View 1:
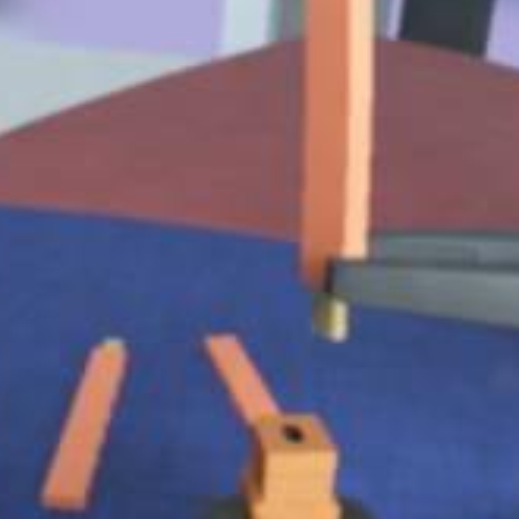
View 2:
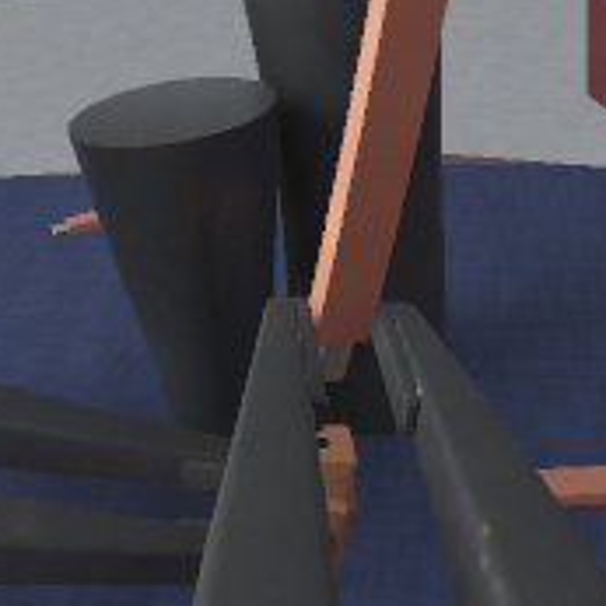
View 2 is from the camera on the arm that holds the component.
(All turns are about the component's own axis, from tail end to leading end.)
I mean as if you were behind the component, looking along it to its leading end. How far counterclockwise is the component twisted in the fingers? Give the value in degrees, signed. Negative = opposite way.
+24
